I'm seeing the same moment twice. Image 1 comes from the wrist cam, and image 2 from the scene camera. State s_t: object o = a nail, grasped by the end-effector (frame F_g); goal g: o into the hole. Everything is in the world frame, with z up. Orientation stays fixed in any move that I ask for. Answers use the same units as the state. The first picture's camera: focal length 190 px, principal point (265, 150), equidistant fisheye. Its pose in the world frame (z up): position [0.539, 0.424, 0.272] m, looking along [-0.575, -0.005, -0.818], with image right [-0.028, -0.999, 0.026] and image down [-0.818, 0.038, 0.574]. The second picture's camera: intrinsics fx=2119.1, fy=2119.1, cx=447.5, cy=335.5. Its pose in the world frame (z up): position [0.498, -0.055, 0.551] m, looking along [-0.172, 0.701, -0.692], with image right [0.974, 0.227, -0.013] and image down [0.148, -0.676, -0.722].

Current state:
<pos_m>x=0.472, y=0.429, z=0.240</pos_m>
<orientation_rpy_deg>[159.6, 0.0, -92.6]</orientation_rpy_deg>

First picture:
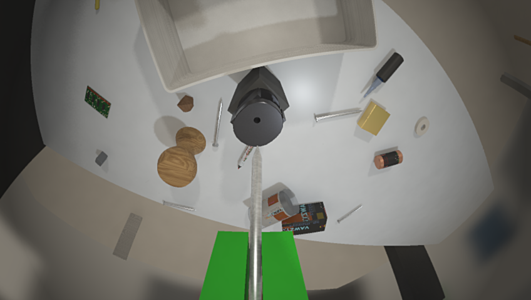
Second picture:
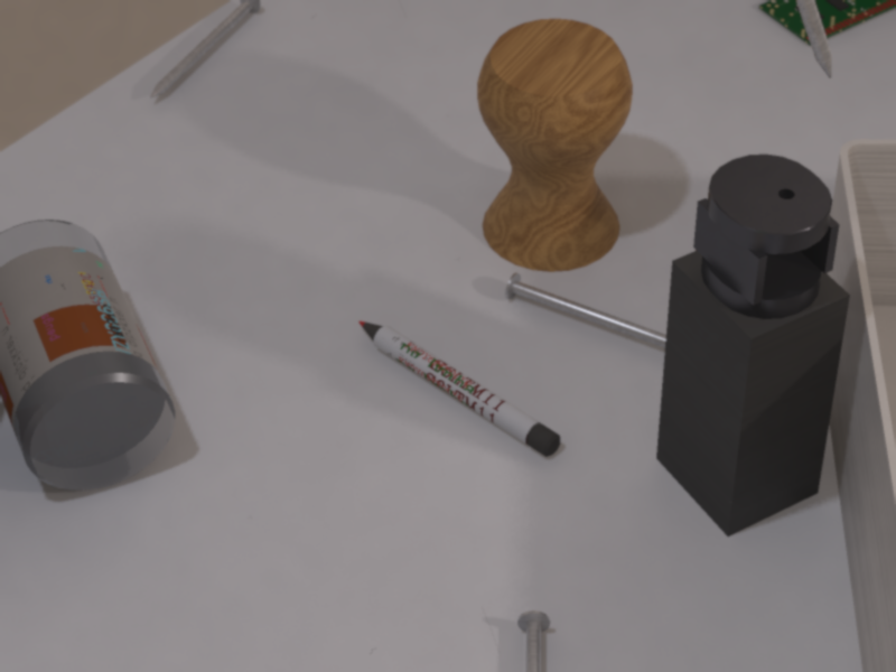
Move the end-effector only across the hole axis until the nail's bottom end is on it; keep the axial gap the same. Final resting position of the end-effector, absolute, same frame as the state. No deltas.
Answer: x=0.464, y=0.430, z=0.240
